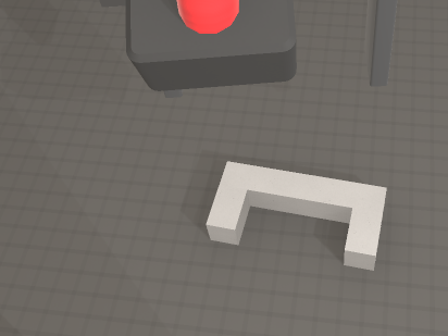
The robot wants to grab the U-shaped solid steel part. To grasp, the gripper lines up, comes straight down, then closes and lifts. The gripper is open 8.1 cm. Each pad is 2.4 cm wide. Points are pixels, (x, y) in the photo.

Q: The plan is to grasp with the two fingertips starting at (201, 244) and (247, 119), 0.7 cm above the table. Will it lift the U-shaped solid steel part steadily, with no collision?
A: Yes.
